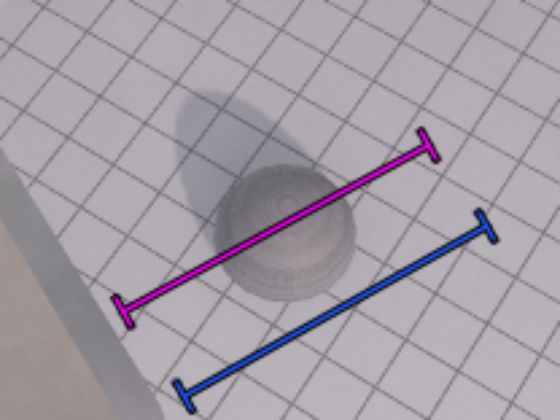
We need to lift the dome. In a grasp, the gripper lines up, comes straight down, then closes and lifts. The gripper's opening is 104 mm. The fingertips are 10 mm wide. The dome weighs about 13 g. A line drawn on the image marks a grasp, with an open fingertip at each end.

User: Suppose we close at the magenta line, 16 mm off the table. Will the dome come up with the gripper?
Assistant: No.
